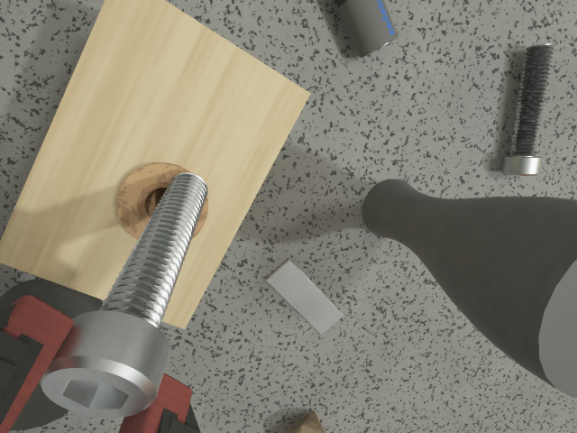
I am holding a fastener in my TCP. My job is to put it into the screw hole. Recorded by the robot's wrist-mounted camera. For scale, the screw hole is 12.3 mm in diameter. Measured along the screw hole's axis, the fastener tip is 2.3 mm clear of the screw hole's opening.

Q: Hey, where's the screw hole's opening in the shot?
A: (163, 207)

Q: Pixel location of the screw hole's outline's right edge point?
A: (183, 206)

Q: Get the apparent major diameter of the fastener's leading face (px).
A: 38 px

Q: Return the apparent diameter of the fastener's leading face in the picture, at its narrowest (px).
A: 30 px

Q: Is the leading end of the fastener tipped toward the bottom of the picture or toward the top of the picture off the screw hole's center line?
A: Up

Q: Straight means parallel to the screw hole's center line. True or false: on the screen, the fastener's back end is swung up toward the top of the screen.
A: False

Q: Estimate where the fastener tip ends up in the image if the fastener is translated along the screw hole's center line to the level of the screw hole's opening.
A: (190, 186)

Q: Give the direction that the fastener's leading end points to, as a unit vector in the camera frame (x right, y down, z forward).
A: [0.00, -0.59, 0.81]

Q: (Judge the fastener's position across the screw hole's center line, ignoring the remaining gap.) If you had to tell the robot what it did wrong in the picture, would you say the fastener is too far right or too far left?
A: I'd say it's too far right.

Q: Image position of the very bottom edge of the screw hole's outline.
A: (165, 225)

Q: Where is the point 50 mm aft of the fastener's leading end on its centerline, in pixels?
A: (130, 319)

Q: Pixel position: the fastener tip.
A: (189, 187)

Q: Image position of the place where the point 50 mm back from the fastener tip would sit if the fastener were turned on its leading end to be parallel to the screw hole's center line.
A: (164, 232)

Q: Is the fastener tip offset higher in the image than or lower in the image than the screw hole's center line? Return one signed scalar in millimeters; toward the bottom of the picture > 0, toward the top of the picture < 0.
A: -6

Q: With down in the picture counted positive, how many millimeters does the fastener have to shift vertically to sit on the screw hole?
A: 6 mm

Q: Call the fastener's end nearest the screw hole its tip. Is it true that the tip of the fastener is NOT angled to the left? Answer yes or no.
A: yes

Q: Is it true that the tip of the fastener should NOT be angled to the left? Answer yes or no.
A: no
